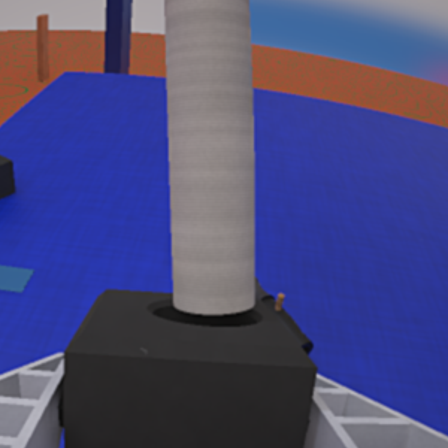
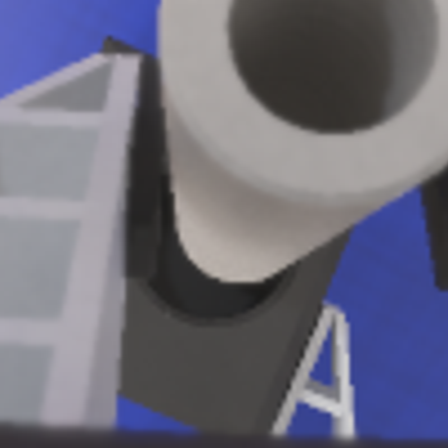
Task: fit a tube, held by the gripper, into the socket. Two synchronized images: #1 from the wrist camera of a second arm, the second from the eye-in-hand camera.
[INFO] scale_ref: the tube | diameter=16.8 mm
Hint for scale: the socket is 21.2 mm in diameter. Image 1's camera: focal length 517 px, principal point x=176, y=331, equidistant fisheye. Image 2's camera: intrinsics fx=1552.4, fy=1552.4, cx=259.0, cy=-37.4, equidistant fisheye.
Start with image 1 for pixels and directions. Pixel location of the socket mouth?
x=205, y=311

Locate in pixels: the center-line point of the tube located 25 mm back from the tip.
x=212, y=181

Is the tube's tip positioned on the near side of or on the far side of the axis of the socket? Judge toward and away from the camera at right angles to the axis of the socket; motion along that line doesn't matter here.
Far side

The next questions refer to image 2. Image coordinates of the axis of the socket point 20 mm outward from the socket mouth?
x=236, y=229

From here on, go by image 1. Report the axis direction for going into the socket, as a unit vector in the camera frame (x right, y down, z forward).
[-0.07, 0.96, 0.26]

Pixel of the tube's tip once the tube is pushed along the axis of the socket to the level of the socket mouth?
x=213, y=308

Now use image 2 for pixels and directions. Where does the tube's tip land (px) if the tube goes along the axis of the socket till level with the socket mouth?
x=239, y=219

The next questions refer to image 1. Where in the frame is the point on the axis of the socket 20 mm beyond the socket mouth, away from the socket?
x=213, y=211

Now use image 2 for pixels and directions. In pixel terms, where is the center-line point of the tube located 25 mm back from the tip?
x=248, y=204

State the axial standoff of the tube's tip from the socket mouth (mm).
1

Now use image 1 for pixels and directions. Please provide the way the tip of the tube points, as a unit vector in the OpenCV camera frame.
[0.03, 0.95, 0.31]

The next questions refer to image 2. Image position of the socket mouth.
x=214, y=238

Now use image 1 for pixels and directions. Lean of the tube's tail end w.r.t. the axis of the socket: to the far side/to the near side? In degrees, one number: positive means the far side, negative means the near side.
-3.1

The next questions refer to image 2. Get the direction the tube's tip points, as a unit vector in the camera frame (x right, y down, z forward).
[-0.05, 0.23, 0.97]

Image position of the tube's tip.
x=241, y=219

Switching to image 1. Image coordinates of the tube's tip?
x=214, y=303

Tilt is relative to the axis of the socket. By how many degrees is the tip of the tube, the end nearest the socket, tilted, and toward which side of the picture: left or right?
5.7° to the right

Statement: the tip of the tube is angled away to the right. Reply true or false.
true

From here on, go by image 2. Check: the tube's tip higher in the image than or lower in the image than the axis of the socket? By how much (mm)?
3 mm higher
